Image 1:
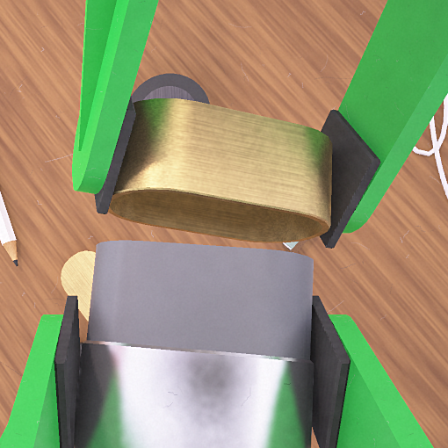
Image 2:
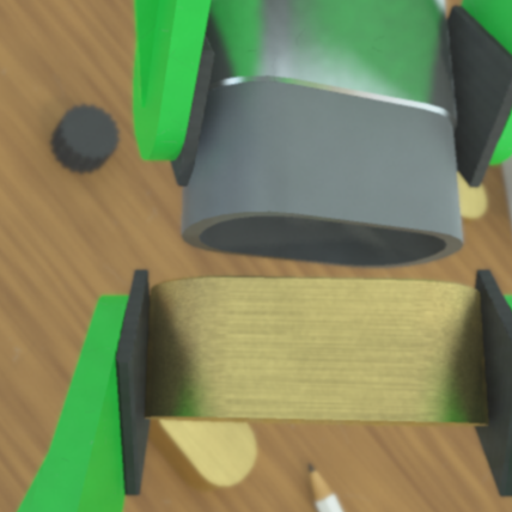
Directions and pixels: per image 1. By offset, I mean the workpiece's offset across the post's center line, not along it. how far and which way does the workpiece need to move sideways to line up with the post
2 mm left
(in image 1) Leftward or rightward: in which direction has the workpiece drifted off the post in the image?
Rightward
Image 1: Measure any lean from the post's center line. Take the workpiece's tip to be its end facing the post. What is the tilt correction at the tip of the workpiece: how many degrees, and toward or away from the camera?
2.9° away from the camera
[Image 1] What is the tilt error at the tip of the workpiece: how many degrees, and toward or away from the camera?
2.9° toward the camera
